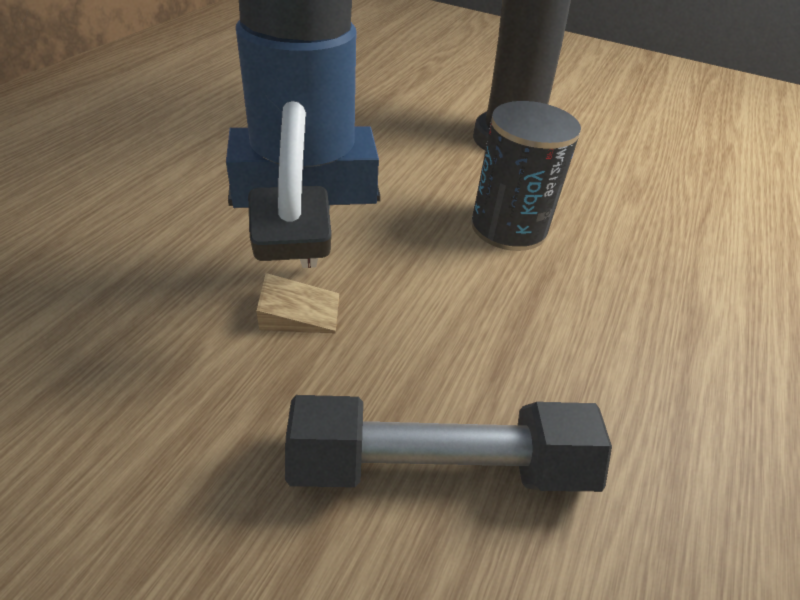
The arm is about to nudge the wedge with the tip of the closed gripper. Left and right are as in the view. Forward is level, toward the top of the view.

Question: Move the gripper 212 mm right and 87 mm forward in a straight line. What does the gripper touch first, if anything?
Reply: The can
